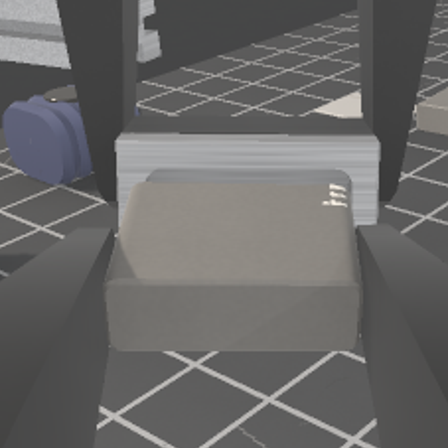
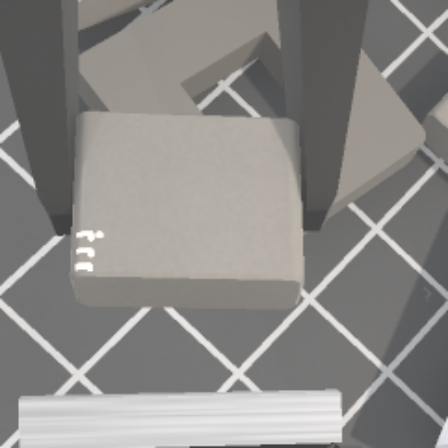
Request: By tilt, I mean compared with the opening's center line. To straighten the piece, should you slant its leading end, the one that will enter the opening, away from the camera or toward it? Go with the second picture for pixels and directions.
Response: away
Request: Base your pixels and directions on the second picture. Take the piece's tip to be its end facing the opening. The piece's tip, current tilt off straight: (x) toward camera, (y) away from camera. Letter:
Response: x
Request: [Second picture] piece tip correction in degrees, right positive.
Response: 2
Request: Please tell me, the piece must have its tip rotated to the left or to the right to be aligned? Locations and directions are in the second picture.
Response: To the right.
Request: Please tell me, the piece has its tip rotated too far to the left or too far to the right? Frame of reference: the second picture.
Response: Too far to the left.
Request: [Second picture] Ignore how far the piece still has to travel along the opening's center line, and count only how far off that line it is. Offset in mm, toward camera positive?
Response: 2.1 mm
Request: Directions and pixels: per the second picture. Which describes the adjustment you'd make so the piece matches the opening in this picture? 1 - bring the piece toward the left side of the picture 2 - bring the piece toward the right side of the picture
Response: 1
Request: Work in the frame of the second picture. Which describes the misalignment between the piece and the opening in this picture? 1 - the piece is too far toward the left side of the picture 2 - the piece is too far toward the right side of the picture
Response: 2
